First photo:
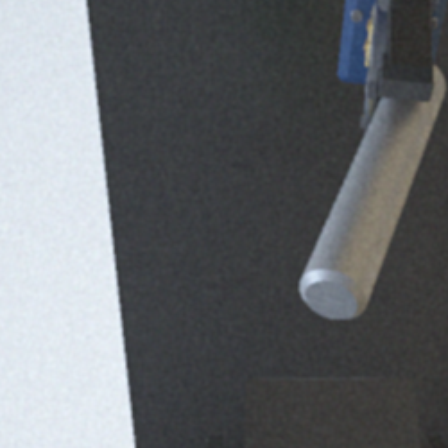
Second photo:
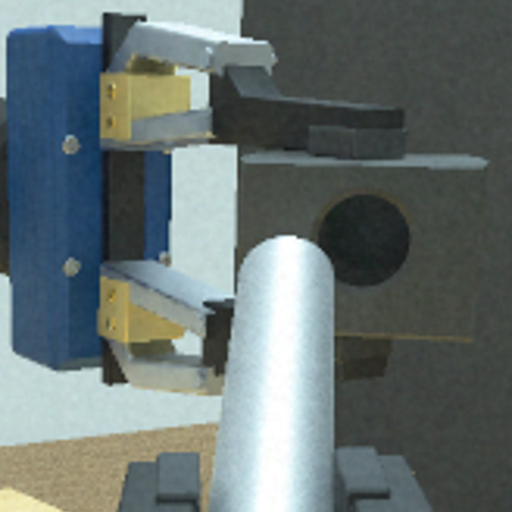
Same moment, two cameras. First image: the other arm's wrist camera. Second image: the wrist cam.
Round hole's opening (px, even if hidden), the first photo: (316, 428)
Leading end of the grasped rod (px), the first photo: (330, 300)
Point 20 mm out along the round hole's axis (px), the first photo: (314, 361)
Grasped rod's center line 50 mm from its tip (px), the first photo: (380, 177)
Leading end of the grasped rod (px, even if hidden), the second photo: (286, 276)
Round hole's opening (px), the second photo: (363, 241)
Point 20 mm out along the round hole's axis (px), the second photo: (359, 252)
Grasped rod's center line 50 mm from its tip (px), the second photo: (277, 418)
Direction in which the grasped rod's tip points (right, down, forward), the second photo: [0.10, -0.59, 0.80]
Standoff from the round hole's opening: 30.4 mm
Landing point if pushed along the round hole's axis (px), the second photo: (299, 258)
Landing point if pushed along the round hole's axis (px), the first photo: (335, 404)
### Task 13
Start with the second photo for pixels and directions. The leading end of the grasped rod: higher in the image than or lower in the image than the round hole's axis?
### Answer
Lower
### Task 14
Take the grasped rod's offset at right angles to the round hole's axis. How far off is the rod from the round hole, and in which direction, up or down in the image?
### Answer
3.8 mm down
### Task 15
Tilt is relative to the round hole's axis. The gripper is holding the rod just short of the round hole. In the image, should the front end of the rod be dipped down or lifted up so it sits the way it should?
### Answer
down
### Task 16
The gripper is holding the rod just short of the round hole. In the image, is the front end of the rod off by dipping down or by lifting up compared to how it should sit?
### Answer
up
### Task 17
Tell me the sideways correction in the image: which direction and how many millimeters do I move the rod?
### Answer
Right, 13.5 mm
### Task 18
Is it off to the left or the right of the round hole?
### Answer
left
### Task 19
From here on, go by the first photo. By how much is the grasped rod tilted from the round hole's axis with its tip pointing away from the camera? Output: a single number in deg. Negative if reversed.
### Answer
-6
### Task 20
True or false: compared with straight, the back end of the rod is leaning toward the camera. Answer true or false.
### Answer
false
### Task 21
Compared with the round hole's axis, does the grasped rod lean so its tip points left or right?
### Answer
Left
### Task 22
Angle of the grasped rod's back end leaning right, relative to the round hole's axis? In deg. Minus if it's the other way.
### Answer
19
